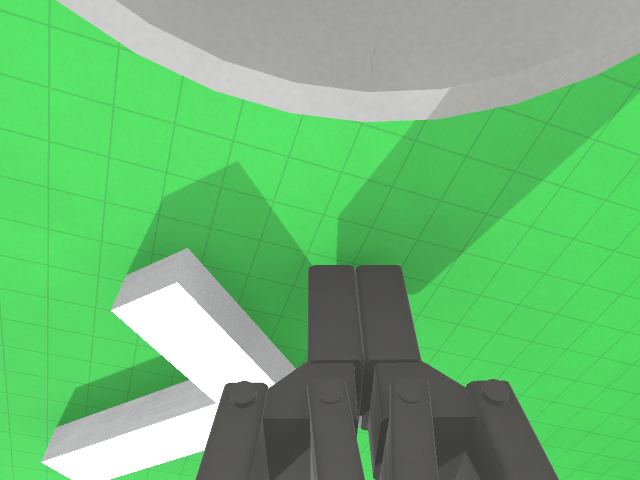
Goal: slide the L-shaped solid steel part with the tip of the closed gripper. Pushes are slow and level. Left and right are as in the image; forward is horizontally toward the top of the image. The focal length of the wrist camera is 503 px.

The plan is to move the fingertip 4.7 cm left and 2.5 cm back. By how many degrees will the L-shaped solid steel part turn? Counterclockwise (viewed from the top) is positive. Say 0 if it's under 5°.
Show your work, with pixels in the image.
The push goes from [352, 302] to [179, 368].
In the image, it goes mostly left.
The center of mass is at [182, 396].
The push's line passes above the center of mass.
Pushing left, above the center of mass, turns it counterclockwise.
Answer: 10

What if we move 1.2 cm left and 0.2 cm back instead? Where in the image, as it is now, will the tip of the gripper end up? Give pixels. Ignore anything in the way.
[306, 308]

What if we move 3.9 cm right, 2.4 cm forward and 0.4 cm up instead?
[541, 235]
